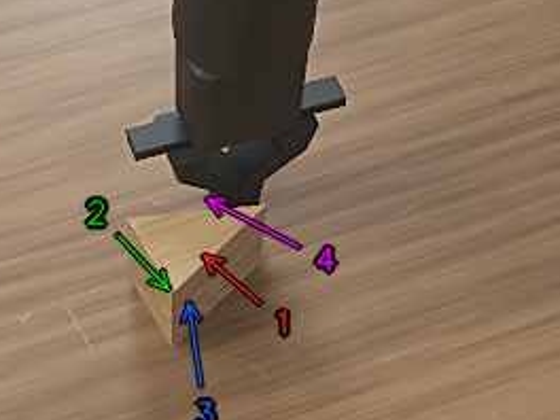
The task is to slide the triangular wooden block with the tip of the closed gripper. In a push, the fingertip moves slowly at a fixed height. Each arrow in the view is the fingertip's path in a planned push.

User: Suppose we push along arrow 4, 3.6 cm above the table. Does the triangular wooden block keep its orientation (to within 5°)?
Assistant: No
